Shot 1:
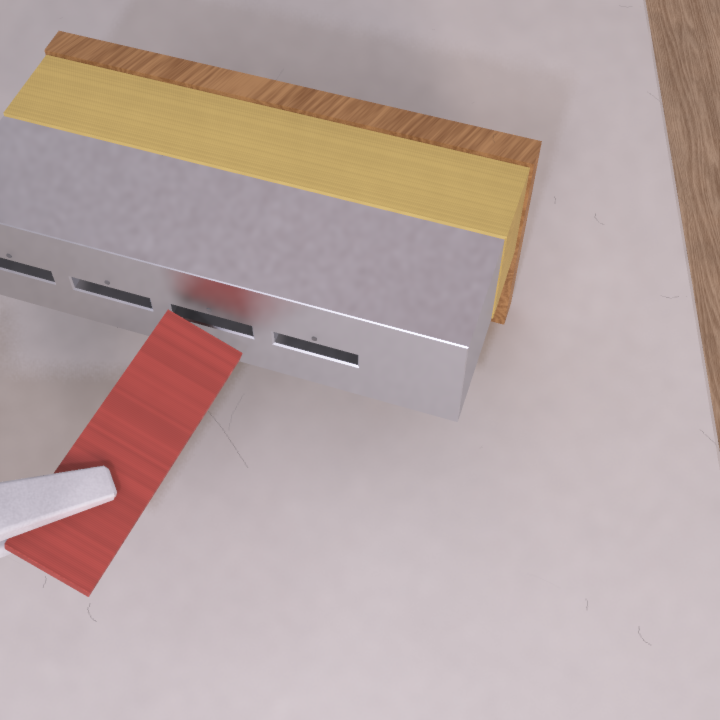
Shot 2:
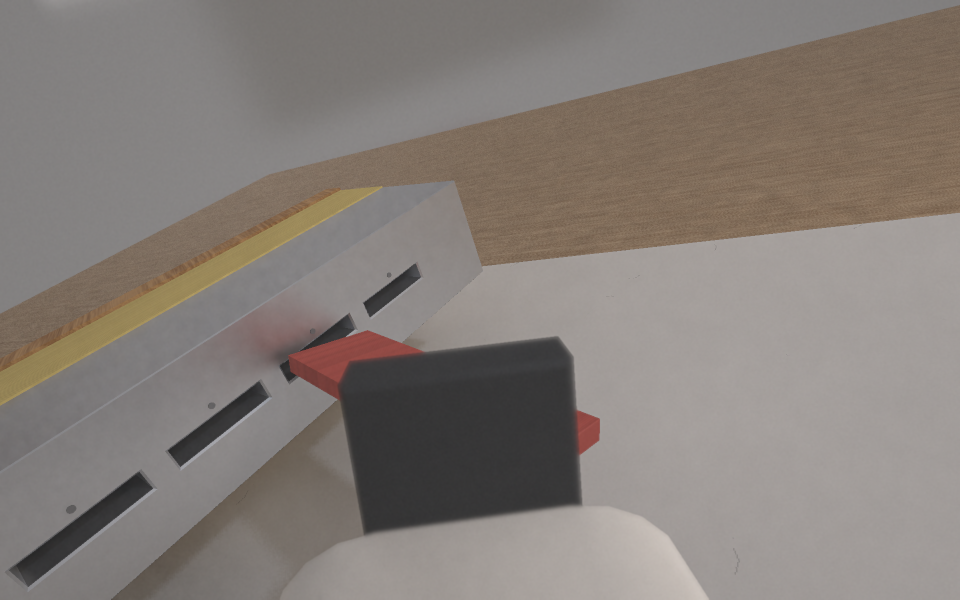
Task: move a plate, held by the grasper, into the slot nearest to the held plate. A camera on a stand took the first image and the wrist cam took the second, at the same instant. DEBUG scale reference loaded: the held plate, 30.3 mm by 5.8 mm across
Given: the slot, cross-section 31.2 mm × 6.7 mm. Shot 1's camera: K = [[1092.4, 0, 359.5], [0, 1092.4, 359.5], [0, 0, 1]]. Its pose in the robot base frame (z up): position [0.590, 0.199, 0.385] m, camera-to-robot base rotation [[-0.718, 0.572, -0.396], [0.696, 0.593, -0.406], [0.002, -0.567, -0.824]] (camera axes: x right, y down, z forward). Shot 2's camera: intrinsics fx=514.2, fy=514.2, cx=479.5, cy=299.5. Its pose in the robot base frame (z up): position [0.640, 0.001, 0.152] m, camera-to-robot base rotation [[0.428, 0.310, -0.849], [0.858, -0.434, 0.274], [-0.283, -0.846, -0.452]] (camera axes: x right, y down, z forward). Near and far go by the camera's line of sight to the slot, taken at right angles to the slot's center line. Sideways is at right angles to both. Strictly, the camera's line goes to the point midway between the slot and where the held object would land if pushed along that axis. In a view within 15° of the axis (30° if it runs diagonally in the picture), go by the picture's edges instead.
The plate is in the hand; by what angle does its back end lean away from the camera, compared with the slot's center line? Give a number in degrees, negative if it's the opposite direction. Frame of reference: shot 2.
-4
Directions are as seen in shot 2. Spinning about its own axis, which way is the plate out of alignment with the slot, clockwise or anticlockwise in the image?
It's out clockwise.
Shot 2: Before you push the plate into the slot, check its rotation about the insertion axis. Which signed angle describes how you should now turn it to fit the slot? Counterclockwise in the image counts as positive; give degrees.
+18°
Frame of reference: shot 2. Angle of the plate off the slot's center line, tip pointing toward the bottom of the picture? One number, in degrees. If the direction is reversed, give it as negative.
-7
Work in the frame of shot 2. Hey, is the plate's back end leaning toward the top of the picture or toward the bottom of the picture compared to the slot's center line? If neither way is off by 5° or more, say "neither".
Down
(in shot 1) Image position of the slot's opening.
(211, 321)
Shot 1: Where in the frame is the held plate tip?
(204, 334)
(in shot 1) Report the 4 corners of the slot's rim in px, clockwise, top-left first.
(169, 304), (251, 326), (252, 337), (172, 315)
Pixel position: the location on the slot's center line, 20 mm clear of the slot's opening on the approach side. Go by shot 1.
(188, 365)
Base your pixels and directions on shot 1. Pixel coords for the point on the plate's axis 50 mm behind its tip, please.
(128, 447)
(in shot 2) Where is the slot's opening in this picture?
(320, 346)
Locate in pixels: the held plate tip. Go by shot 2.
(330, 349)
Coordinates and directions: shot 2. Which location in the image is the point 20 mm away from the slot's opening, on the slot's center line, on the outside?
(356, 354)
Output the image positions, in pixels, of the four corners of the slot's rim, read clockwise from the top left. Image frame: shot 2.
(280, 366), (348, 314), (356, 329), (289, 381)
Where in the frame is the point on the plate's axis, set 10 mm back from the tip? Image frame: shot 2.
(346, 356)
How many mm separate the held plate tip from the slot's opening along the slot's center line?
6.0 mm
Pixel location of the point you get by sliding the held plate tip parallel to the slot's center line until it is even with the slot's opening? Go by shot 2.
(320, 347)
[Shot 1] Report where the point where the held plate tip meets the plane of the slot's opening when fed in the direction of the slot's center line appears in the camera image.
(211, 321)
